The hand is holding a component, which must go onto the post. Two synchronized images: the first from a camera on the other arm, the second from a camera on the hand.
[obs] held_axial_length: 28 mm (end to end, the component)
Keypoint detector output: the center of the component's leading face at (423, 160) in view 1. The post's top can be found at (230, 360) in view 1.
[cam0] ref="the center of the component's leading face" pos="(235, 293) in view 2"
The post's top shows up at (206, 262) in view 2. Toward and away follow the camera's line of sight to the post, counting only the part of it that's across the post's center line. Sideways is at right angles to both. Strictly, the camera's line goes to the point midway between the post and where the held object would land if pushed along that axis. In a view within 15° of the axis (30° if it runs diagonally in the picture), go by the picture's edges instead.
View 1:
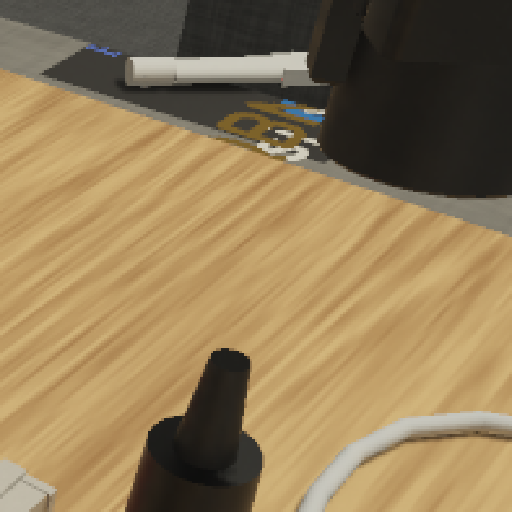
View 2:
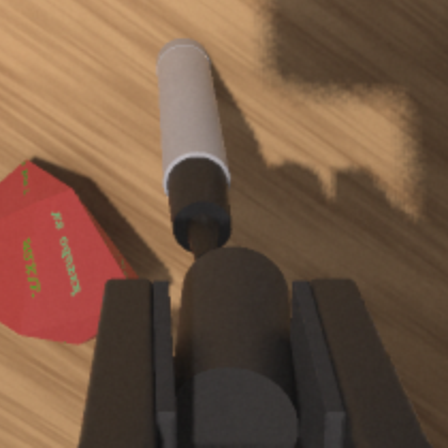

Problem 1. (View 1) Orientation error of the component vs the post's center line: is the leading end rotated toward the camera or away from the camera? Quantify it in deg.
toward, 6 degrees
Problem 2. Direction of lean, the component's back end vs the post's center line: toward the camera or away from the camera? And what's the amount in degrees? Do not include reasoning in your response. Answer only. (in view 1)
away, 6 degrees
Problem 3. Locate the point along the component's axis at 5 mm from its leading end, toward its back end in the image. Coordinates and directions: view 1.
(444, 99)
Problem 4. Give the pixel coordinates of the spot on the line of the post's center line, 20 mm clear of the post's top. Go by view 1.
(286, 166)
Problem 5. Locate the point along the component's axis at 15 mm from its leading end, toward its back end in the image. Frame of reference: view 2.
(233, 357)
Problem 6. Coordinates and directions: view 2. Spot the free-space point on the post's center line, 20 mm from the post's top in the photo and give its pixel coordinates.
(214, 336)
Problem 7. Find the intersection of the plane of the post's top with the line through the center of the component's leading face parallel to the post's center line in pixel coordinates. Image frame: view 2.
(222, 214)
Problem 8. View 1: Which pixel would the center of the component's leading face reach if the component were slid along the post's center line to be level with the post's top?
(343, 384)
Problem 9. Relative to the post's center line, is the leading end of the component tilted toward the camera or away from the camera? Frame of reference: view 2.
away
